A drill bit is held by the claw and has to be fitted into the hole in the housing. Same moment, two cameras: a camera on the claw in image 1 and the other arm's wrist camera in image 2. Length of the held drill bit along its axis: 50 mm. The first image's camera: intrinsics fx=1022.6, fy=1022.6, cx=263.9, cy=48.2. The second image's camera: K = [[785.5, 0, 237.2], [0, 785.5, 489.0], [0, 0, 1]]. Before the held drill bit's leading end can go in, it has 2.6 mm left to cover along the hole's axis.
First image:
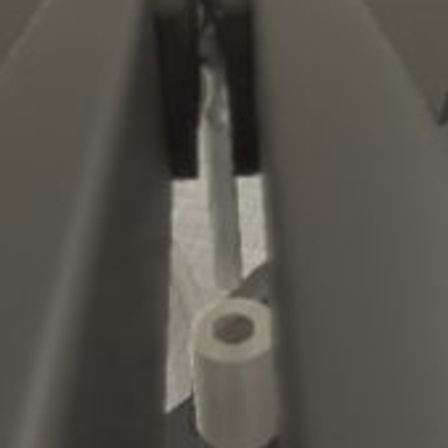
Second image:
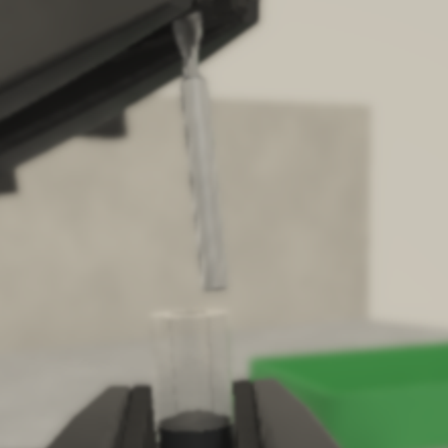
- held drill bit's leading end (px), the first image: [228, 282]
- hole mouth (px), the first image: [233, 328]
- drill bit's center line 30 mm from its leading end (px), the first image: [213, 53]
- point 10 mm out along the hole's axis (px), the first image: [227, 255]
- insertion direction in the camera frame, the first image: [0.04, 0.88, 0.47]
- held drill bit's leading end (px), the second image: [215, 290]
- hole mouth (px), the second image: [188, 312]
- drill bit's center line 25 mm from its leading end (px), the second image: [190, 52]
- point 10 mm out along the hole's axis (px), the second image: [184, 225]
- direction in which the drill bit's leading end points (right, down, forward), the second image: [0.10, 0.96, 0.27]
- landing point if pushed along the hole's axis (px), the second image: [216, 313]
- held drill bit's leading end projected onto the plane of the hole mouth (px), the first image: [230, 300]
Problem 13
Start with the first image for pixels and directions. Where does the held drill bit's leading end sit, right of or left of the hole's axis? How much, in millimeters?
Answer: left, 0.1 mm
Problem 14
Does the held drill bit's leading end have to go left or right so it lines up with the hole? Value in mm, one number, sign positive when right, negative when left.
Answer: 0.1
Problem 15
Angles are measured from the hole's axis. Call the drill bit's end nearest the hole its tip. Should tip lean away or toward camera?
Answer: toward
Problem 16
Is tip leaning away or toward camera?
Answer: away
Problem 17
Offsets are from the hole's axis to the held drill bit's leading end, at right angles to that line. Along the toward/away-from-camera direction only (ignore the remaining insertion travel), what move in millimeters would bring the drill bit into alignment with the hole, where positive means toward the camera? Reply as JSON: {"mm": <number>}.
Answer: {"mm": 4.4}
